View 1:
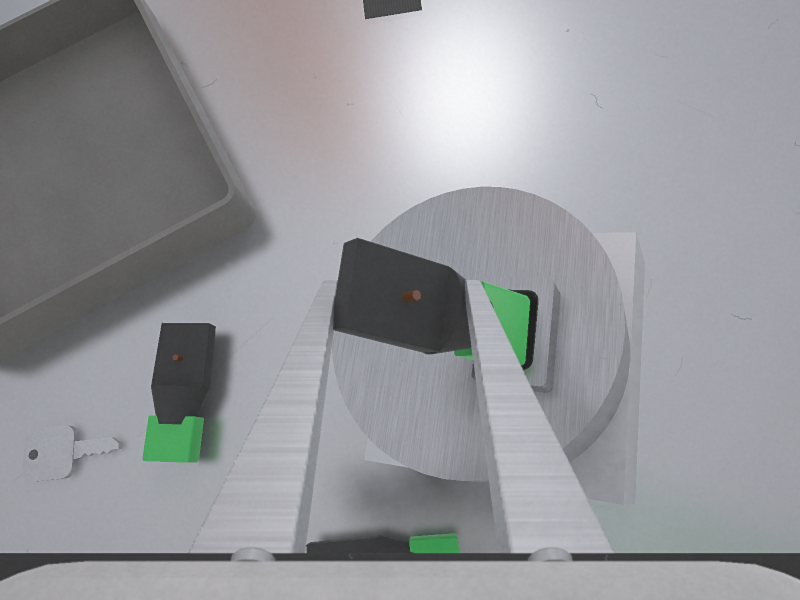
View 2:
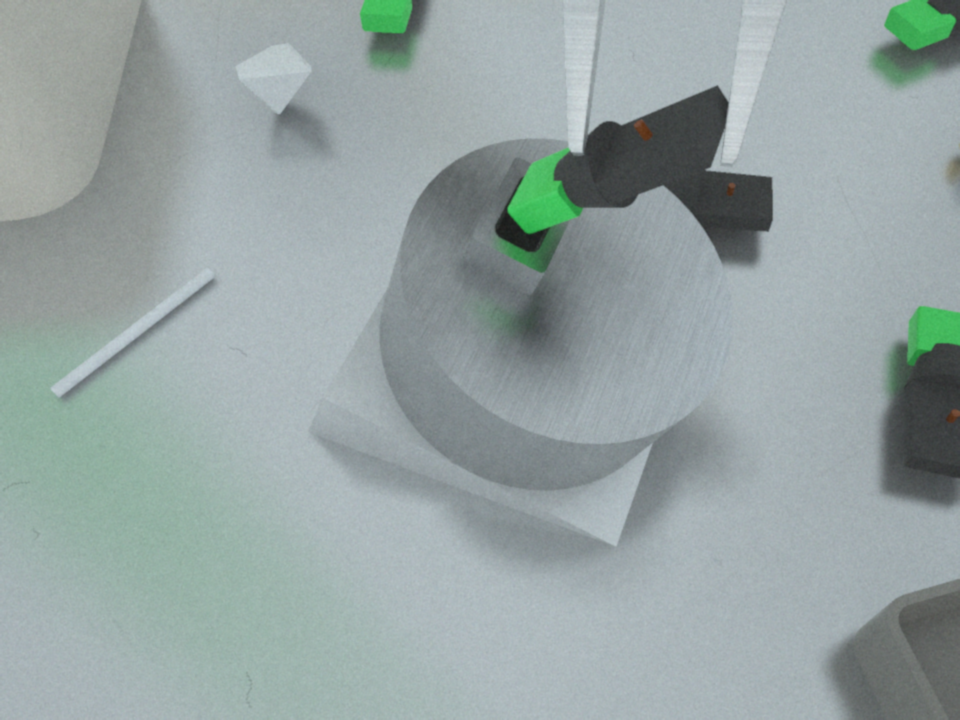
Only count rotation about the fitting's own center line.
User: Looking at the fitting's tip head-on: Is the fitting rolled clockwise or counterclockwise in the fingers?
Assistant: counterclockwise
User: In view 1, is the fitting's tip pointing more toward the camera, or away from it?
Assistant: away
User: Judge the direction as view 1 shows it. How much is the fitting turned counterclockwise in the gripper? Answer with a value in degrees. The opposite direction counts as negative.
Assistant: -13
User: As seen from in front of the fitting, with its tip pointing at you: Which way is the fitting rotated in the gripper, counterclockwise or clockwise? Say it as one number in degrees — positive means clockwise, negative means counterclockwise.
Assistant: -13
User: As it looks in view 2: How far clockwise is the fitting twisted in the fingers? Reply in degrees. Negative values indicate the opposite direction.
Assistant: +13
